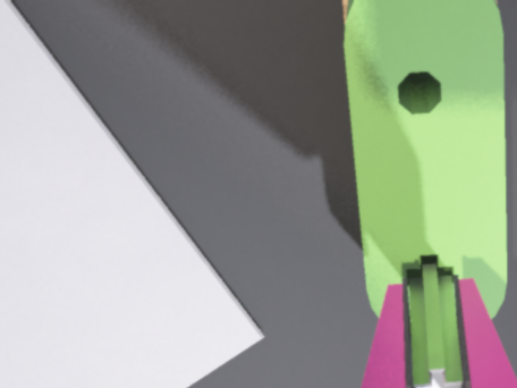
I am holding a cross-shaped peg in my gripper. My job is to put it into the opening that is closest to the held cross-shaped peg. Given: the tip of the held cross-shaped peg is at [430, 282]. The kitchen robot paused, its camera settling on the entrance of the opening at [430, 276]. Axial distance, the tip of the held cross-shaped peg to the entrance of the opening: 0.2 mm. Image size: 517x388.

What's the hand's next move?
Shift the cross-shaped peg 1.1 mm closer to the camera. Then guide it straight in.
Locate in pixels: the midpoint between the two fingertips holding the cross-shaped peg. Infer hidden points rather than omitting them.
[433, 317]
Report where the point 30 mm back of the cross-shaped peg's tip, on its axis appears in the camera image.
[437, 375]
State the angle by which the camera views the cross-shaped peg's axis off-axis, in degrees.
29°
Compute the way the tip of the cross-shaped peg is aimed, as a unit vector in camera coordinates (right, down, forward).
[-0.01, -0.53, 0.85]
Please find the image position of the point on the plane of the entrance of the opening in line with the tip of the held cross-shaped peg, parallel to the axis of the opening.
[430, 281]
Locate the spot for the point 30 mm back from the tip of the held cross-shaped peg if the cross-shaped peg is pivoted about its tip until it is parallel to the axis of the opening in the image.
[437, 376]
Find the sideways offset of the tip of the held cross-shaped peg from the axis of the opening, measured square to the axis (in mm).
1.1 mm
